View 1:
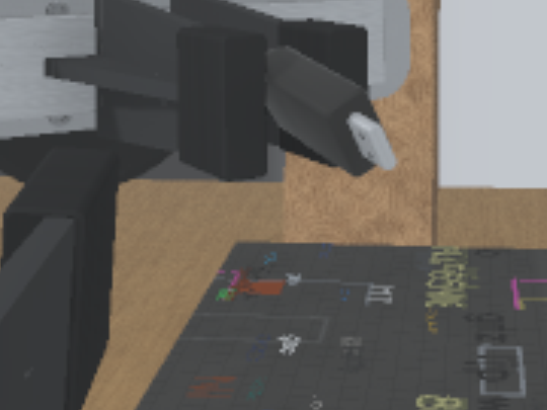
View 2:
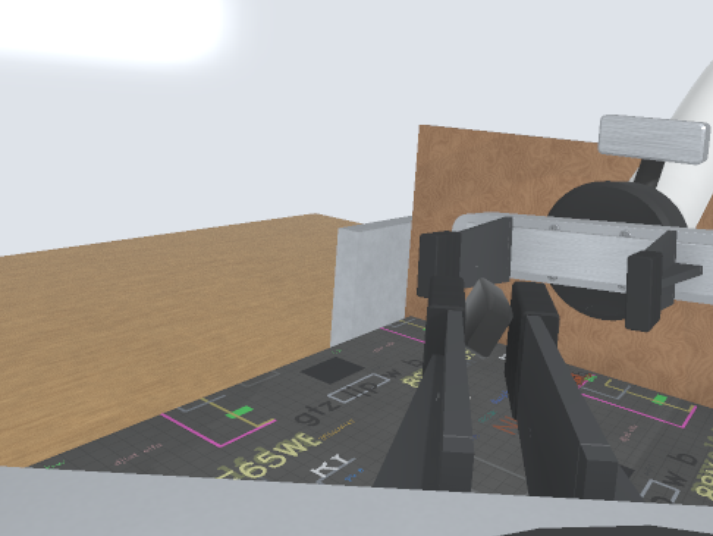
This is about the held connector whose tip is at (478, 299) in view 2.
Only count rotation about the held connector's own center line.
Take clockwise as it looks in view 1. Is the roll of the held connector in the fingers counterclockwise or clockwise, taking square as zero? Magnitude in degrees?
29 degrees counterclockwise
